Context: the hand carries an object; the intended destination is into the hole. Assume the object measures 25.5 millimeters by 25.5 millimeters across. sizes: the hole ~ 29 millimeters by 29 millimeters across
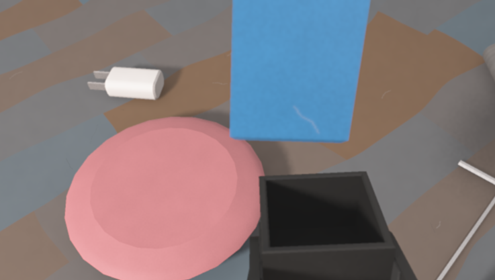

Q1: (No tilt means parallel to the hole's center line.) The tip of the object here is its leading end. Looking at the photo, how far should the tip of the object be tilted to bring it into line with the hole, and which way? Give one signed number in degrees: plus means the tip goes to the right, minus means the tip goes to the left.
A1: 5°
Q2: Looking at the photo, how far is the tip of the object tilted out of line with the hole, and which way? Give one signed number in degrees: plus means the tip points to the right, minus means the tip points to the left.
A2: -5°
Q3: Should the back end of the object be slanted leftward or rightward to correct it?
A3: It should be slanted leftward.
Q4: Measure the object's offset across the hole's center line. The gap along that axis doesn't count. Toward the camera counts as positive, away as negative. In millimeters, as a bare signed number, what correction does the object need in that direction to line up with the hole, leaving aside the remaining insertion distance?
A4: -3.4
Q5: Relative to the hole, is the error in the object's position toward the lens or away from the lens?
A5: Toward the lens
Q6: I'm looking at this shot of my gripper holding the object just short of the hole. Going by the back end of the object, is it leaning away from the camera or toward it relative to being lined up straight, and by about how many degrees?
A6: Away from the camera, 6°
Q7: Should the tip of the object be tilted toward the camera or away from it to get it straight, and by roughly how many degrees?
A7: Away from the camera, 6°
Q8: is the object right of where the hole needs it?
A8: no
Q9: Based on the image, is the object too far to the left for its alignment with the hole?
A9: Yes
